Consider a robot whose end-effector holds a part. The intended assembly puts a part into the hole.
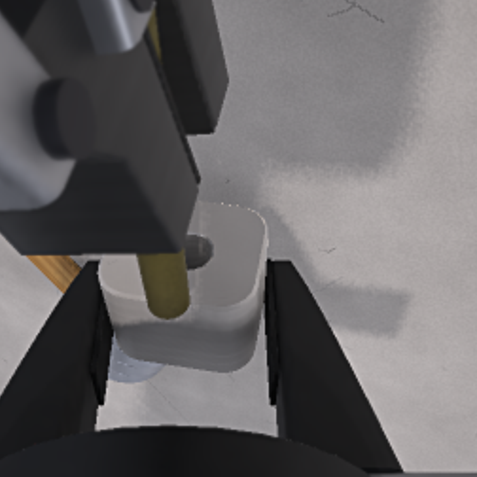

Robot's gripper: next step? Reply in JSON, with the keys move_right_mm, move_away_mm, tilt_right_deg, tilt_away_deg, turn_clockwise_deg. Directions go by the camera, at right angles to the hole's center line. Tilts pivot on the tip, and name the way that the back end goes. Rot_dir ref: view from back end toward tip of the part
{"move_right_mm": 4.3, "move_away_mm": 16.1, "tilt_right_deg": 1, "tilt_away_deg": 2, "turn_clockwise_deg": 0}
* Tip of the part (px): (168, 301)
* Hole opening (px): (189, 250)
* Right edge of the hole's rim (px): (212, 248)
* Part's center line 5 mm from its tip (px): (165, 282)
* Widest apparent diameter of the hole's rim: 45 px
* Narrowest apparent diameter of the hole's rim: 35 px
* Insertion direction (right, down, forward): [0.02, 0.56, 0.83]
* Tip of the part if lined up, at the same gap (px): (186, 219)
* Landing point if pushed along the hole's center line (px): (173, 330)
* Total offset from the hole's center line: 16.6 mm
